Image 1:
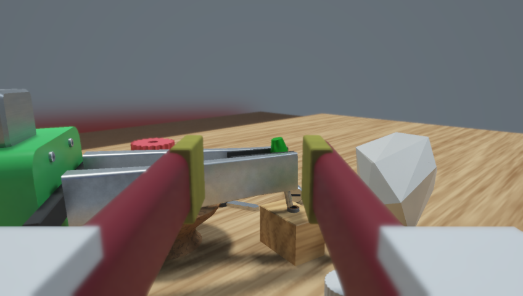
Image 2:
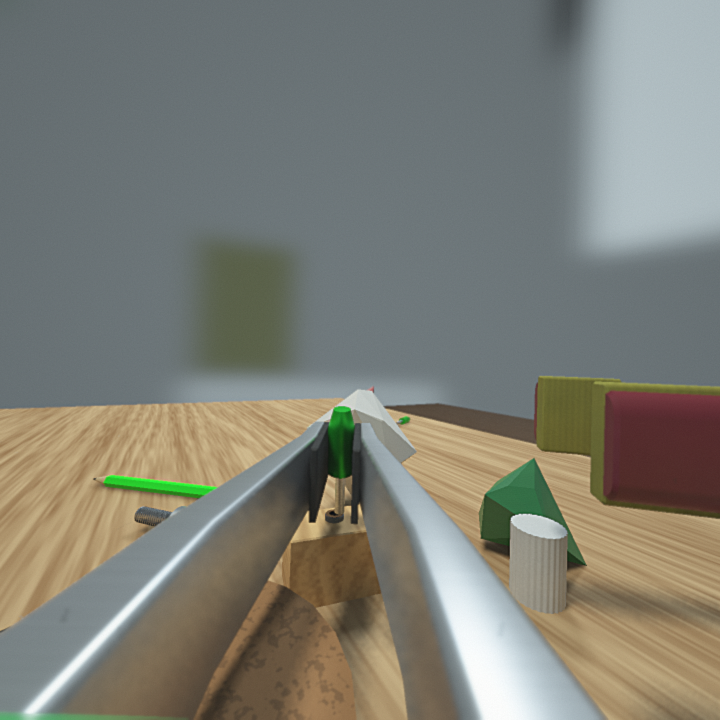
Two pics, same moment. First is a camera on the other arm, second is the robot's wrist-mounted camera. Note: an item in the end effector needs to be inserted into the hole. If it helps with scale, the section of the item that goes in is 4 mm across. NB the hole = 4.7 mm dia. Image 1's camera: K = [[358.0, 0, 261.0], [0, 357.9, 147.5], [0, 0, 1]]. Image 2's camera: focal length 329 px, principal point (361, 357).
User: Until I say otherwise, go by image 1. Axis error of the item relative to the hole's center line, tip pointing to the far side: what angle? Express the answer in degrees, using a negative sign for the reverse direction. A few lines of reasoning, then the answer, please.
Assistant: If it were straight, the item would be seen about 68° from end-on
It's seen about 65° from end-on
Its top leans 68 - 65 = 3° to the near side, so its tip points to the far side
=> +3
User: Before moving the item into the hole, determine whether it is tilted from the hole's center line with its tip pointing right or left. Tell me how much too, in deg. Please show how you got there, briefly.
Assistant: Tip at (290, 206)
30 mm back along its center line: (281, 160)
If it were straight, that would be at (290, 159)
The difference has a component of 9.5 px left
At about 1.67 px/mm, that's 9.5 / 1.67 = 5.7 mm
Its top leans asin(5.7 / 30) = 11° that way, so its tip points right
=> 11° right
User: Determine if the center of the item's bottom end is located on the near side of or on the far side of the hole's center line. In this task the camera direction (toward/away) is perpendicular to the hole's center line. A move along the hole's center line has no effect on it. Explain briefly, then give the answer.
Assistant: Image 1: tip at (290, 206), hole at (293, 207)
Image 2: tip at (339, 512), hole at (334, 513)
Let g be the gap along the axis, d the offset away from image 1's camera, and s the offset to the right in image 1
s ≈ -2.1 mm
In image 1 it looks 0.5 mm out along the axis: 0.93 g + 0.37 d = 0.5
In image 2 it looks 2.0 mm across the axis (right is positive): -0.92 d + 0.39 s = 2.0
Solving: g = 1.8 mm, d = -3.1 mm
=> Near side
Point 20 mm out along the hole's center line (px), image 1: (293, 176)
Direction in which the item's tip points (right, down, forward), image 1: [0.20, 0.94, 0.26]
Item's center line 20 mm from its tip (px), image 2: (340, 466)
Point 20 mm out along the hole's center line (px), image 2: (336, 464)
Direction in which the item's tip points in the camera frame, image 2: [-0.03, 0.98, 0.19]
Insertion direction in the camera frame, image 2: [-0.03, 1.00, -0.01]
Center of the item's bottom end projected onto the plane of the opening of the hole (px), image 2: (339, 516)
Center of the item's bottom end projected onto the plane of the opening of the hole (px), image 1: (289, 208)
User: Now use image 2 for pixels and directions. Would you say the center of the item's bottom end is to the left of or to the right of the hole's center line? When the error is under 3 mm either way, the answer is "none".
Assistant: none
